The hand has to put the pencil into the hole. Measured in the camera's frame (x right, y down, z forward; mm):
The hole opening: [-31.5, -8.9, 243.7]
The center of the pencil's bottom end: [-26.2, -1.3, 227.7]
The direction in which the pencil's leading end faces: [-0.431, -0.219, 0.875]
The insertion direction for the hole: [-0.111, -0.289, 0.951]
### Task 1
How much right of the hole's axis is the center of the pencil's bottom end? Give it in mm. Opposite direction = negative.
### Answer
+3
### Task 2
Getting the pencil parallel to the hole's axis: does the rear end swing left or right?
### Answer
left
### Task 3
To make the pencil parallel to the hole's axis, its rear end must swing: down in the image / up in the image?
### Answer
down
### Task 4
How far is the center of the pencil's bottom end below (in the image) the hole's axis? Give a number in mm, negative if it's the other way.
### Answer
+3
